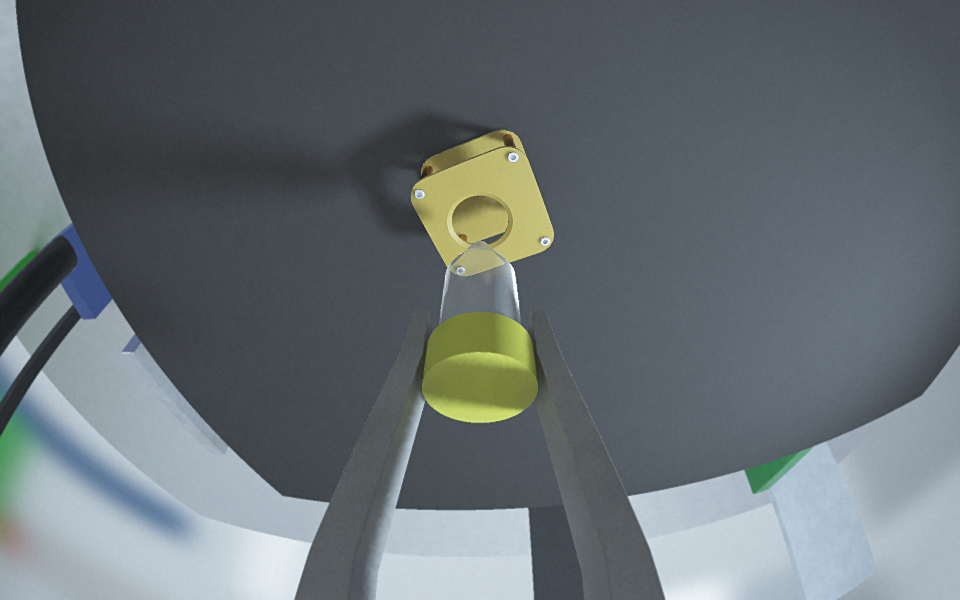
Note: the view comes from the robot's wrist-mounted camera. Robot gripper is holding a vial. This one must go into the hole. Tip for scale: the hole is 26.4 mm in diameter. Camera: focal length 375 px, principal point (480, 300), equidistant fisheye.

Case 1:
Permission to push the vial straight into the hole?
Yes. It's lined up and straight, so slide it straight in.
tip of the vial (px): (480, 247)
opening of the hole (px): (480, 222)
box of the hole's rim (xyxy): [451, 196, 508, 247]
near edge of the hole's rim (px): (480, 196)
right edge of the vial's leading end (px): (487, 247)
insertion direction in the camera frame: [0.00, -0.63, 0.78]
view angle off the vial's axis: 31°
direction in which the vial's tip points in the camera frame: [0.00, -0.63, 0.78]
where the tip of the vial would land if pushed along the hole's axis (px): (480, 222)
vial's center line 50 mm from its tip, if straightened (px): (480, 332)
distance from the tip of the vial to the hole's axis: 0.1 mm
